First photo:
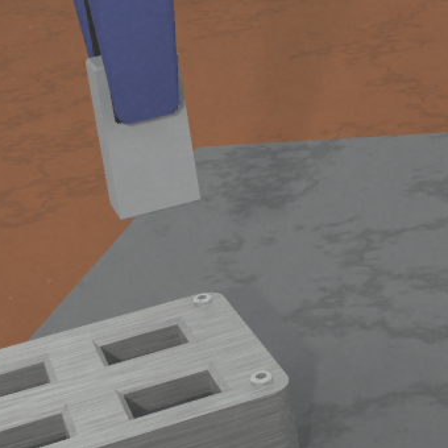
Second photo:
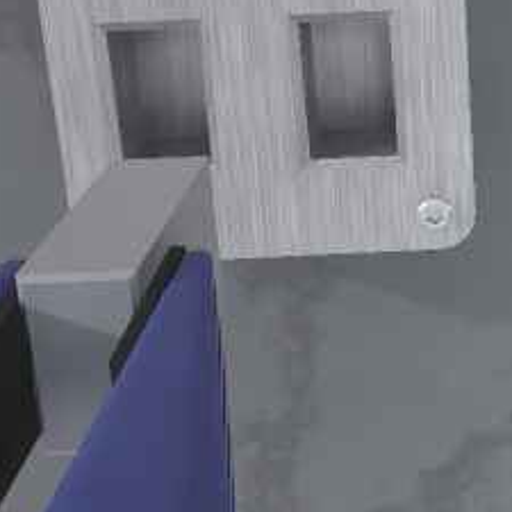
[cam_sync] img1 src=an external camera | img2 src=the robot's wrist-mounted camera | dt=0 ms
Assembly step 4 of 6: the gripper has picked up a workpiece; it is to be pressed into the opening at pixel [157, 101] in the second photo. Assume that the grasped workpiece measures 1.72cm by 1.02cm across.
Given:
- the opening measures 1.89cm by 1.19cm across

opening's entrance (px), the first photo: x=171, y=388
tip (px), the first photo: x=155, y=204
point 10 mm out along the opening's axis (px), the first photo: x=163, y=344
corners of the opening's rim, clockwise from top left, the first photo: x=121, y=388, x=206, y=363, x=222, y=388, x=134, y=415
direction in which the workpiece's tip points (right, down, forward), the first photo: [0.14, 0.97, 0.22]
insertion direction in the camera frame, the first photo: [0.15, 0.97, 0.20]
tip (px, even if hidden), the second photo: x=171, y=231
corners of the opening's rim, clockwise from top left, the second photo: x=103, y=33, x=195, y=29, x=210, y=167, x=121, y=171
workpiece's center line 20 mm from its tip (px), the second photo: x=125, y=306
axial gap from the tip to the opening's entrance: 37.3 mm
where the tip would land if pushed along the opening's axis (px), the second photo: x=224, y=133
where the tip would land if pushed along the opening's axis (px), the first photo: x=183, y=365

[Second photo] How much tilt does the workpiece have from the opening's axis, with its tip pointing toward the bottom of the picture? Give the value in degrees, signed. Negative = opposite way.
0

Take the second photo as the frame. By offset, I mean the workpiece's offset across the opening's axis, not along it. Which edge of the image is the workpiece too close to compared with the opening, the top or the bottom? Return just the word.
bottom

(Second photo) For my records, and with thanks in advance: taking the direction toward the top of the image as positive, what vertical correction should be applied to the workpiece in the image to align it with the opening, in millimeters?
+4.5 mm

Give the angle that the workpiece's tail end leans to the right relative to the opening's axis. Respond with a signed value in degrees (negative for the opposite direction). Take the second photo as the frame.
-1

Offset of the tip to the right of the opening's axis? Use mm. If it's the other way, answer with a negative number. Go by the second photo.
8.5

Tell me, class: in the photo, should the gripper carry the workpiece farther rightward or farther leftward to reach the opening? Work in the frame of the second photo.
It should carry it farther leftward.

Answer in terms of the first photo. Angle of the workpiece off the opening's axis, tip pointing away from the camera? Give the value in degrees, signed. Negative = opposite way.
1
